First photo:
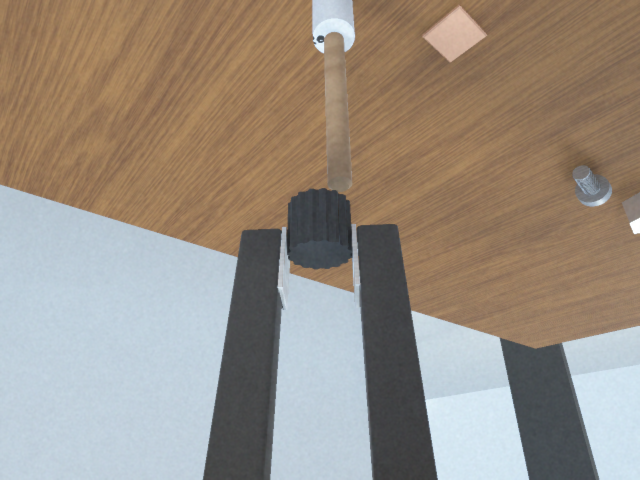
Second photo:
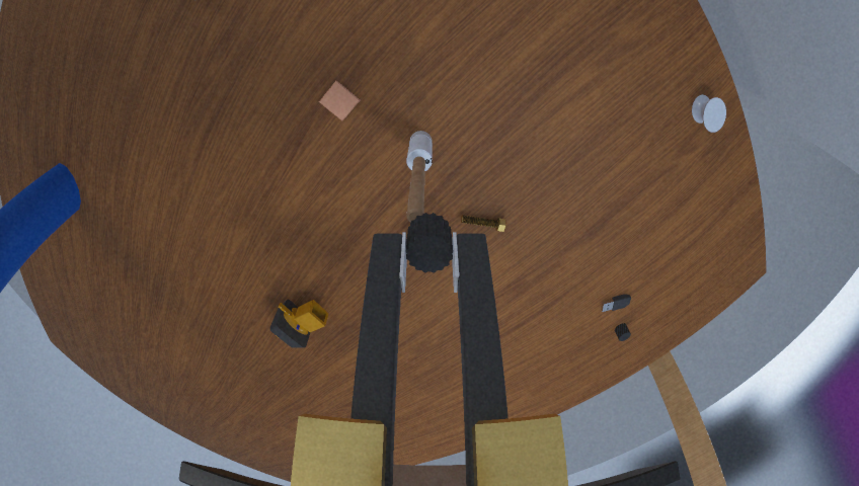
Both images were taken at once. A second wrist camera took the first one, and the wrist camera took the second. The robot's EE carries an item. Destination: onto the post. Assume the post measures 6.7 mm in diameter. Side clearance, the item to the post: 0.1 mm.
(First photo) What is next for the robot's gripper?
Move the item 0.0056 m right and 0.0017 m away from the camera. Then slide it straight on.
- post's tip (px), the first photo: (340, 186)
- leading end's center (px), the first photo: (319, 205)
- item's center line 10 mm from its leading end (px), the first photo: (319, 239)
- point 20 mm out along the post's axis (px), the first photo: (342, 253)
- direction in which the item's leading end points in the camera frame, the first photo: [-0.01, -0.88, 0.47]
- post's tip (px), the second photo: (415, 217)
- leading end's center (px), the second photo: (429, 231)
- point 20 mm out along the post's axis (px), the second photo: (412, 248)
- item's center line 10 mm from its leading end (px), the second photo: (429, 247)
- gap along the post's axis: 0.0069 m
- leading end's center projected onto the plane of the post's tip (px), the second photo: (429, 221)
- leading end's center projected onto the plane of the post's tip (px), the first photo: (318, 183)
